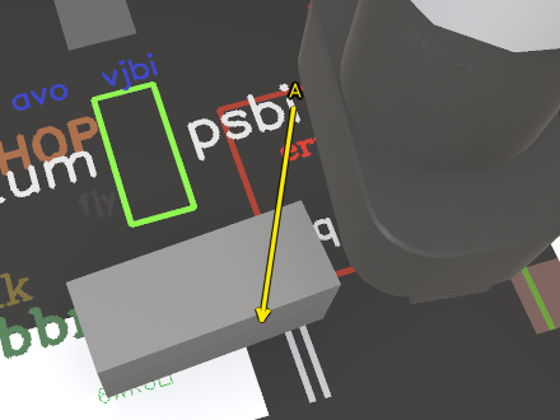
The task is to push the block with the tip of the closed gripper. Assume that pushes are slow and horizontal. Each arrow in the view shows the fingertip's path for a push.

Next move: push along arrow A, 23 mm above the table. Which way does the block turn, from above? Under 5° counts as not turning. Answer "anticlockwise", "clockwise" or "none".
clockwise
